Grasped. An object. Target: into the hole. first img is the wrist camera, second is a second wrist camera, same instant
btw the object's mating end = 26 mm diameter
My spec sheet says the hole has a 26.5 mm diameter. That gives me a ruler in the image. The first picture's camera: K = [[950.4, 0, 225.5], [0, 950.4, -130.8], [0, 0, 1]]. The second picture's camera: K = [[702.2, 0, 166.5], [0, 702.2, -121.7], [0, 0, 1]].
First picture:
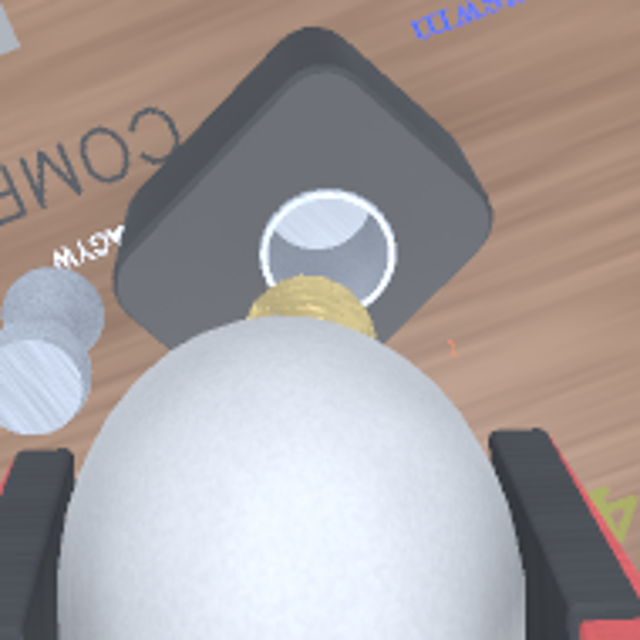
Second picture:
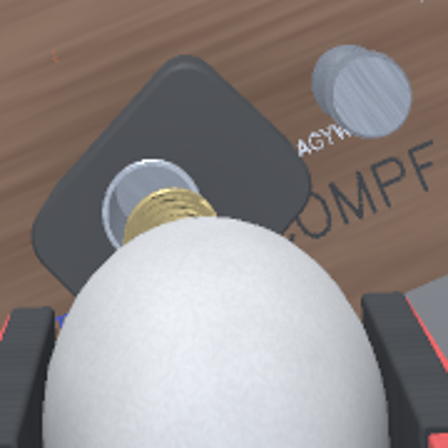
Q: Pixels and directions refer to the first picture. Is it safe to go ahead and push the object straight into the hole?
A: No. Tilt the object's tail end 6° right and 9° to the far side, pivoting on its leading end. Shift the object 6 mm right and 2 mm to the near side. Then guide it straight in.
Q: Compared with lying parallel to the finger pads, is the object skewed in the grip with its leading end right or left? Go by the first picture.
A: Right
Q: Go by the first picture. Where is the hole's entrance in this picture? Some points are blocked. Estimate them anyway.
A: (328, 255)
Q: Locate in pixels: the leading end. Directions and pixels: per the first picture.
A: (310, 339)
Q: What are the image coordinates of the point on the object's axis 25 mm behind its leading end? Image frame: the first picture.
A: (303, 413)
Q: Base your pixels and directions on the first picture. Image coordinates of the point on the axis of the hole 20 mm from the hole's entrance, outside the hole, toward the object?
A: (338, 309)
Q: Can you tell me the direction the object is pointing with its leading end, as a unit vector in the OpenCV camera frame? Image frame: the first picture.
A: [0.14, 0.00, 0.99]
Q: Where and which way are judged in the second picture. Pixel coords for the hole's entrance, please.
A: (152, 212)
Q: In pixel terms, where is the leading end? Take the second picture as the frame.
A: (171, 234)
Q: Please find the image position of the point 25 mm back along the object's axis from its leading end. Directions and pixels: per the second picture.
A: (185, 289)
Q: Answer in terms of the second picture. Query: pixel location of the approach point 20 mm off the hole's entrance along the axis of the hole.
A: (149, 237)
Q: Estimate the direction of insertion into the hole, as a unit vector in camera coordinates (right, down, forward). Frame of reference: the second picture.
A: [0.02, 0.15, 0.99]
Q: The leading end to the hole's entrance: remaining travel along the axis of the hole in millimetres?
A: 26 mm
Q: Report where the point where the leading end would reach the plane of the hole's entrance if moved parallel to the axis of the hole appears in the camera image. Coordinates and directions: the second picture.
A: (172, 204)
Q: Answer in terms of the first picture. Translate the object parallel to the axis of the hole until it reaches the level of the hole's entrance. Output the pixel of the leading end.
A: (300, 266)
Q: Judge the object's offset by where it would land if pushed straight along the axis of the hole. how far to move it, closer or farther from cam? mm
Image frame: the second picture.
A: farther, 3 mm
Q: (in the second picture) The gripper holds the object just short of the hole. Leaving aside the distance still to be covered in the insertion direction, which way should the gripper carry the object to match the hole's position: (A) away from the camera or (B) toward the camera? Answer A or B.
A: A
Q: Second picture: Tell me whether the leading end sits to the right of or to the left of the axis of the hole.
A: Right
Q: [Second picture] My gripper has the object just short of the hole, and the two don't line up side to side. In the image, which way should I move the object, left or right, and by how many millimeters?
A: Left, 6 mm
